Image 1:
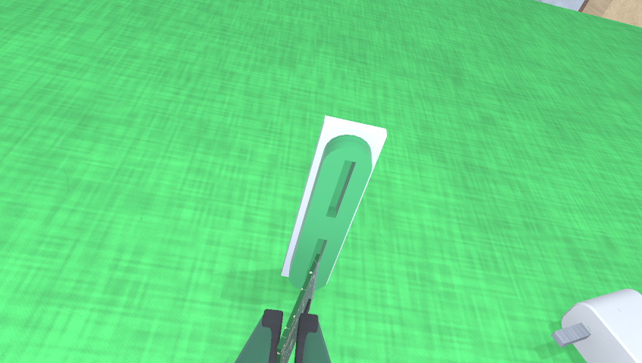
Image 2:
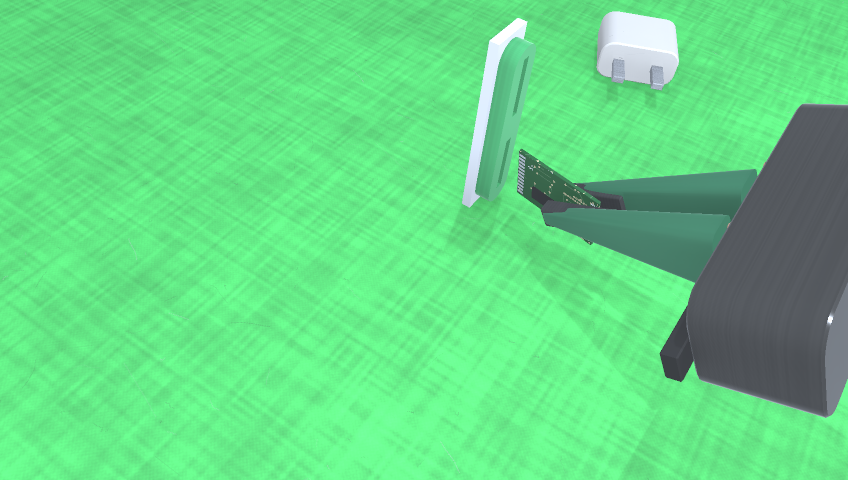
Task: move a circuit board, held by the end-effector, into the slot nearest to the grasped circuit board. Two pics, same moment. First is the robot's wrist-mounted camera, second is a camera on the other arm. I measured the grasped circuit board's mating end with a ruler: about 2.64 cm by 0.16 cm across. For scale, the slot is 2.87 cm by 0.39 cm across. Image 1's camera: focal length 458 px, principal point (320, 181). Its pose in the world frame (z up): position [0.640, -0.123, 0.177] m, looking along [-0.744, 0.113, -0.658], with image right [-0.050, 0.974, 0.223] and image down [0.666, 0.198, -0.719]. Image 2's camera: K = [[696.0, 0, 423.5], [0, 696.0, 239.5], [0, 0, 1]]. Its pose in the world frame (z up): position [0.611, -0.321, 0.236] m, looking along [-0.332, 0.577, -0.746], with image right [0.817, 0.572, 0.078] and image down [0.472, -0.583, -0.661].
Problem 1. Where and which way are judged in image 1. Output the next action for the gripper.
Tilt the circuit board's tail end 14 deg right and 7 deg away from the camera, pivoting on its leading end. Turn it 7 deg clockwise, as seen from its tail end. Then guide it straight in.
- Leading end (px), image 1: (314, 276)
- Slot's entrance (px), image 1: (315, 260)
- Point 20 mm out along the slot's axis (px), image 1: (312, 301)
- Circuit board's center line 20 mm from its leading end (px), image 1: (299, 314)
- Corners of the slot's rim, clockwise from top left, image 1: (318, 238), (327, 240), (312, 281), (304, 279)
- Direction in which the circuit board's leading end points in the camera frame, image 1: [0.28, -0.54, 0.79]
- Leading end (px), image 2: (518, 170)
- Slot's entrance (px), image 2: (503, 163)
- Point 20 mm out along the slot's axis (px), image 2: (541, 182)
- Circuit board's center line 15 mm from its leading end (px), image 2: (543, 187)
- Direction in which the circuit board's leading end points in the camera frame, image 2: [-0.65, -0.56, 0.52]
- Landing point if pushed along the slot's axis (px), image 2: (503, 163)
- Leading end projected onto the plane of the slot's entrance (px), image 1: (315, 260)
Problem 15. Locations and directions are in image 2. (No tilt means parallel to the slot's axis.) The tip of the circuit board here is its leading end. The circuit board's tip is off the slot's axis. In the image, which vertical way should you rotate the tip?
Down
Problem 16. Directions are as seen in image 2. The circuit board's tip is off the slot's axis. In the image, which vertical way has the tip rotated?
Up
